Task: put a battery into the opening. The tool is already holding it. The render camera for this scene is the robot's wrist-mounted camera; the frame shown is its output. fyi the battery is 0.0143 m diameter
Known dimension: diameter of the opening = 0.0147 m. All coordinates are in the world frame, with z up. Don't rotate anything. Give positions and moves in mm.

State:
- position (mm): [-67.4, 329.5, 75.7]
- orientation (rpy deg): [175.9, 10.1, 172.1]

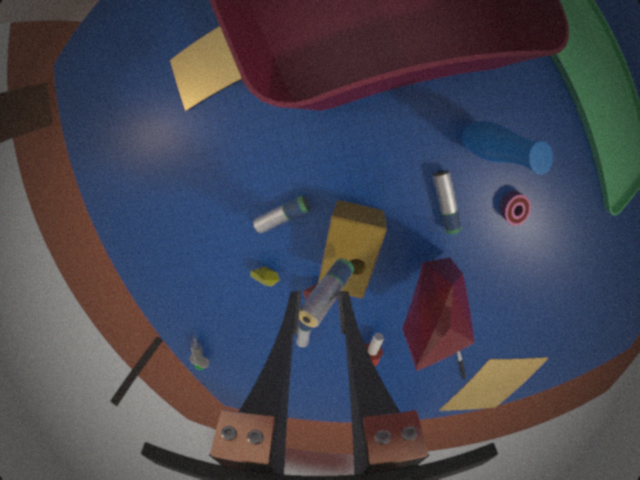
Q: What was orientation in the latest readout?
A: [175.9, 10.1, 172.1]

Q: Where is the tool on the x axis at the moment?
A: -67.4 mm
